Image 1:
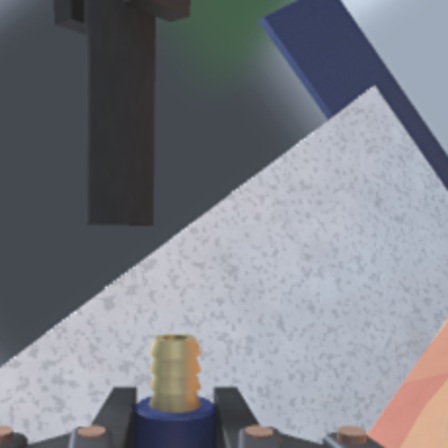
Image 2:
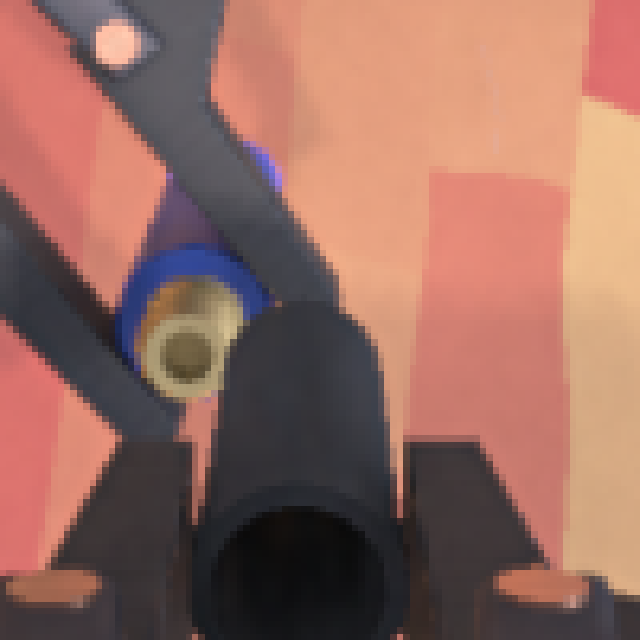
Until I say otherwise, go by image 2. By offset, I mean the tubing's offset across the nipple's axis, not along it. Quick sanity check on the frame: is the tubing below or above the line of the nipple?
Above
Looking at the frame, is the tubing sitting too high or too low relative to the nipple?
Too high
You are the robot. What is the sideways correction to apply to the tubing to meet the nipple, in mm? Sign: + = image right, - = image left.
-12 mm
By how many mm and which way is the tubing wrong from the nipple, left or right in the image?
12 mm right
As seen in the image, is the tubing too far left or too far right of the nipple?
Too far right
